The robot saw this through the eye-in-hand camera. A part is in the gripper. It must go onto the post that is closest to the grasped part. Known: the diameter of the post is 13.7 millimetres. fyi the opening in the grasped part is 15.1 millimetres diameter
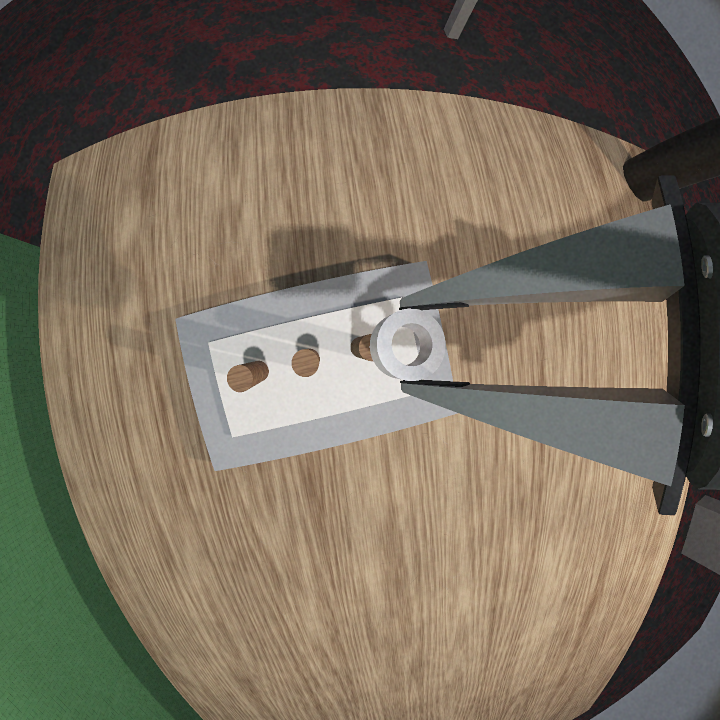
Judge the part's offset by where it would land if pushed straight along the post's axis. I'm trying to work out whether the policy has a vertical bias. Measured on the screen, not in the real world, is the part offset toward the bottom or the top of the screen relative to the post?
Top
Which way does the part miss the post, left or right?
right
